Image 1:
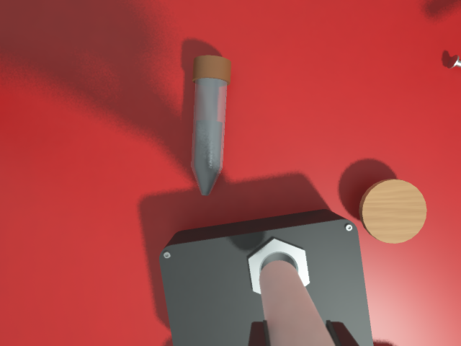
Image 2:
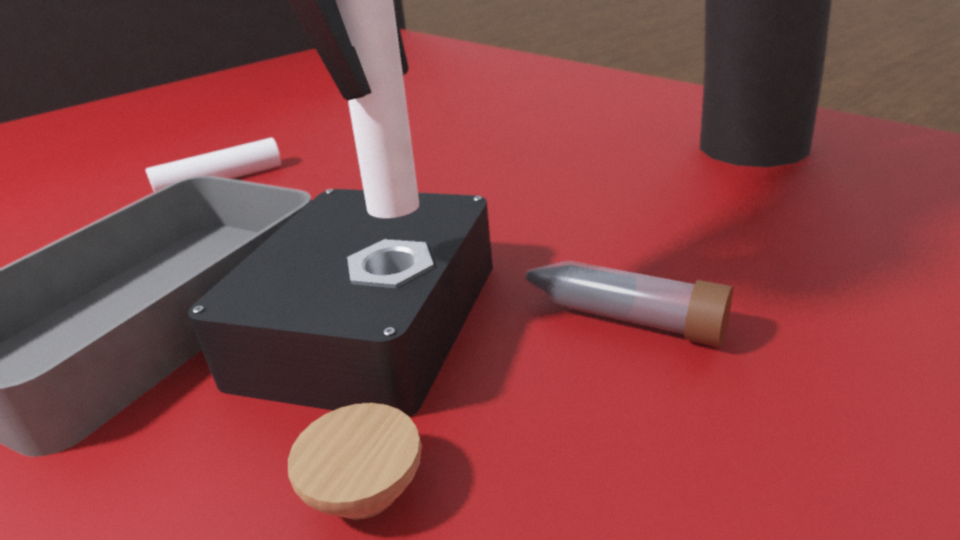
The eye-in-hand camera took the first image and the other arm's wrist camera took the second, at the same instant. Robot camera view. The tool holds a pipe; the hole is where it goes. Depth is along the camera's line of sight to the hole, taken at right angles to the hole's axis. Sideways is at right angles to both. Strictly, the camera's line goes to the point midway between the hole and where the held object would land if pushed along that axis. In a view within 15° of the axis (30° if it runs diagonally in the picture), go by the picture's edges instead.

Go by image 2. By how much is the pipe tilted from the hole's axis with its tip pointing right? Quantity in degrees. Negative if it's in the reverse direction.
-1
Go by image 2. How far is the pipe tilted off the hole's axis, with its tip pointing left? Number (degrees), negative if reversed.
1
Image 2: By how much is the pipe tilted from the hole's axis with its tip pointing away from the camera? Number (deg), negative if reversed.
-1
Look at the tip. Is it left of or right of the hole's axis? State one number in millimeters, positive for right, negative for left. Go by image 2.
5.5
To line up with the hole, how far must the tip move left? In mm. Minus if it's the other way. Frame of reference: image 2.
5.5
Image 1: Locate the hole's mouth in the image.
(278, 271)
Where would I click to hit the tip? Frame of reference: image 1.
(279, 280)
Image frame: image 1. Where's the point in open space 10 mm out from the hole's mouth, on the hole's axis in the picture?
(281, 277)
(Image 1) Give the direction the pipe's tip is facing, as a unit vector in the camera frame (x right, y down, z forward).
[0.03, -0.04, 1.00]
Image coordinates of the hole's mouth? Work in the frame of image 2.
(389, 260)
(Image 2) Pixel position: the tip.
(393, 206)
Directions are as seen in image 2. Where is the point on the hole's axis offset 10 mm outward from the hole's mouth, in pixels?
(385, 240)
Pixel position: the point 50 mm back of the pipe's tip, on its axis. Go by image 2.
(375, 84)
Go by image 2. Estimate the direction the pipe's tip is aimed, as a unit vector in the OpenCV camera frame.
[0.07, 0.87, 0.49]
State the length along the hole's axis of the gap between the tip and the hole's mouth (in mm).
24.3 mm
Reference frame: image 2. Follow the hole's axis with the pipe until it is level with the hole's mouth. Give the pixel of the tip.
(402, 257)
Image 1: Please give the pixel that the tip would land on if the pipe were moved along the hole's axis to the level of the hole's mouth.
(272, 264)
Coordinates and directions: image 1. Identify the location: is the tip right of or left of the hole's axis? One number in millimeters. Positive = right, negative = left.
-1.9
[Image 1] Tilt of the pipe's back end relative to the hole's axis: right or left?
left
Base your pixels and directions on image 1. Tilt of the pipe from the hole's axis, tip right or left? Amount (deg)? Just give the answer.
right, 2 deg
